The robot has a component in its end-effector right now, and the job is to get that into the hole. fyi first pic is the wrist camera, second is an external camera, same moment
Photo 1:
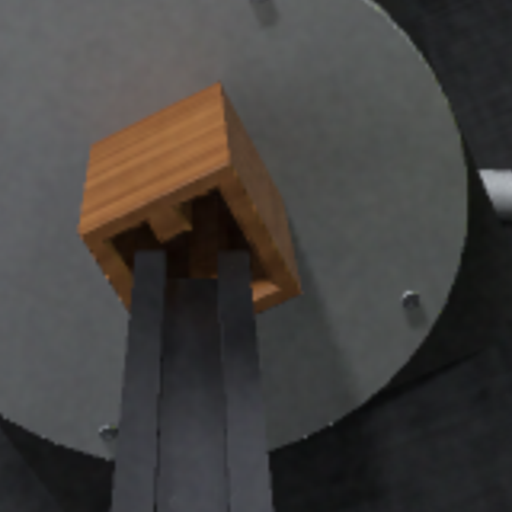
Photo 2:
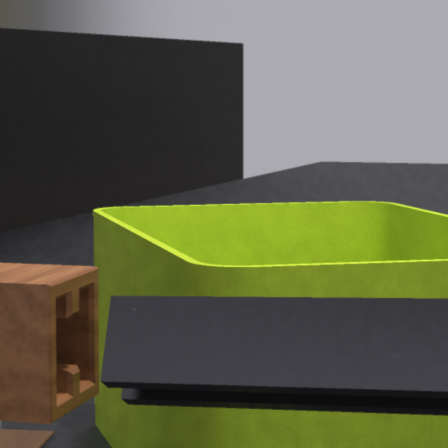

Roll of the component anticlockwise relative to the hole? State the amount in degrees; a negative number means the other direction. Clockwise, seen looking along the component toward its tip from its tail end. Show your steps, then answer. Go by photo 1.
Across its tip, its midline runs from (136, 301) to (247, 301)
Matched to the hole, that would run from (143, 323) to (241, 278)
So it's rolled about 27° clockwise
Answer: -27
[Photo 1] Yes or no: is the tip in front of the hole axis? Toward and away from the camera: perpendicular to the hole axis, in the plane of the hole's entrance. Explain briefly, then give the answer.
Photo 1: tip at (192, 301), hole at (192, 265)
Photo 2: tip at (119, 351), hole at (76, 342)
Let g be the gap along the axis, d the offset away from photo 1's camera, and s the offset to the right in photo 1
s ≈ -0.2 mm
In photo 1 it looks 5.5 mm out along the axis: 0.48 g + 0.88 d = 5.5
In photo 2 it looks 8.4 mm out along the axis: 0.94 g - 0.09 d + 0.34 s = 8.4
Solving: g = 9.1 mm, d = 1.3 mm
Answer: no
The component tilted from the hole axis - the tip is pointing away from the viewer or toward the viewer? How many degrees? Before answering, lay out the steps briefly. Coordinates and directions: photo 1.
If it were straight, the component would be seen about 30° from end-on
It's seen about 28° from end-on
Its tail end leans 30 - 28 = 2° toward the viewer, so its tip points away from the viewer
Answer: 2° away
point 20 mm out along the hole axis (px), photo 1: (194, 332)
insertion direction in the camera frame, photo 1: [-0.02, -0.52, 0.86]
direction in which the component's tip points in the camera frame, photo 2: [-0.94, 0.01, 0.33]
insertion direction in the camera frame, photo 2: [-0.95, -0.02, 0.32]
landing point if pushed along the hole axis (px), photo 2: (74, 348)
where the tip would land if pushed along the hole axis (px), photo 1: (190, 272)
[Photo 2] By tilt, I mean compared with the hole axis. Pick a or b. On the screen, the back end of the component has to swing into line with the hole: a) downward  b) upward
a
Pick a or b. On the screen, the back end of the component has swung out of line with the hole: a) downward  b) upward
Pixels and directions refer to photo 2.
b
